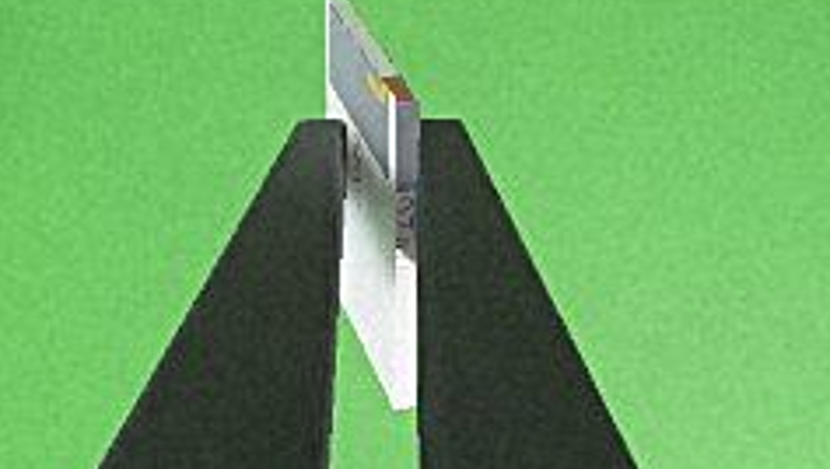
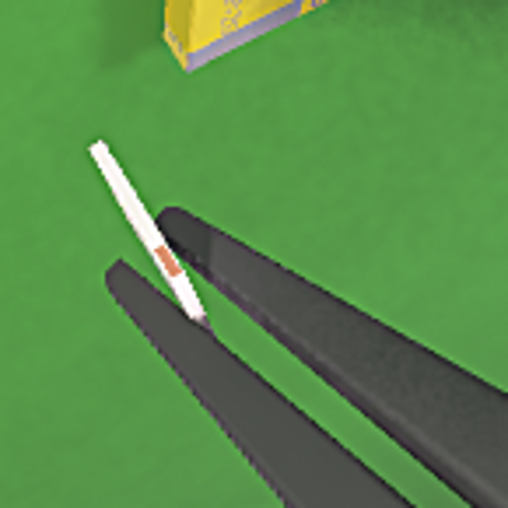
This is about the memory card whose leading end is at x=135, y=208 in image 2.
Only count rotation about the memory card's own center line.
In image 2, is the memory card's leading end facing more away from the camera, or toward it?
toward
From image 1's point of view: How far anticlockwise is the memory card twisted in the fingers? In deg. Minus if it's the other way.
17
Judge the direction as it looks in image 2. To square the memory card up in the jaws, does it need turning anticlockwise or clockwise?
anticlockwise
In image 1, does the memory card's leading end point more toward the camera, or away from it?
away
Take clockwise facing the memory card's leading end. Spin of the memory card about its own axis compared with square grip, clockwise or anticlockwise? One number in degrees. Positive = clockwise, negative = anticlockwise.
17
